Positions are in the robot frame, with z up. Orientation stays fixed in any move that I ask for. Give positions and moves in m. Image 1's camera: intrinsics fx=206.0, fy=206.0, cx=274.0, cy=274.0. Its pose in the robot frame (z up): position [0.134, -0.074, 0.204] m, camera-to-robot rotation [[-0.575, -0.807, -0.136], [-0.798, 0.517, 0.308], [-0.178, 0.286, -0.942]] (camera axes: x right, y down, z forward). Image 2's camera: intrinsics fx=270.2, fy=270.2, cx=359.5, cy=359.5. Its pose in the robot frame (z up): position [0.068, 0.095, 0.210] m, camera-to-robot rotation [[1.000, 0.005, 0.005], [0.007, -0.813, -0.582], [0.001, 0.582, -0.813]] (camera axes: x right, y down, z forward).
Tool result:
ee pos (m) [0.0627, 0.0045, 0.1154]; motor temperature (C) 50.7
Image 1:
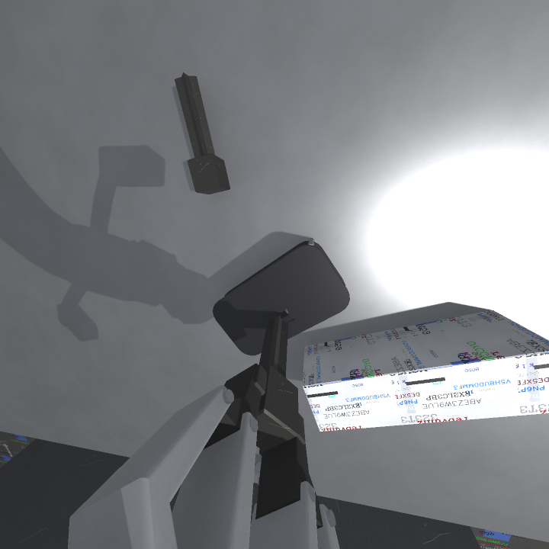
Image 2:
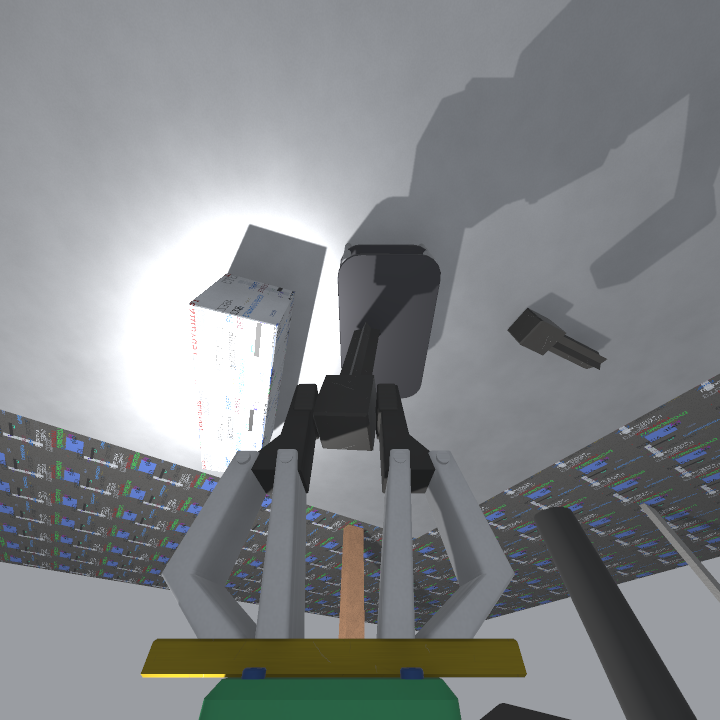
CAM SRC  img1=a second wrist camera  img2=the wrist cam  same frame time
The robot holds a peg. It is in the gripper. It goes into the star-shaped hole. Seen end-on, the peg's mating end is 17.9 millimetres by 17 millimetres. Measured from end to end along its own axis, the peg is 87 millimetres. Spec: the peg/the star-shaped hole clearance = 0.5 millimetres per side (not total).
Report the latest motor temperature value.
50.7 C
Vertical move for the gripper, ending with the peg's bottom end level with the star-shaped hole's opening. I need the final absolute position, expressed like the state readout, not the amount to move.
[0.0627, 0.0045, 0.1123]
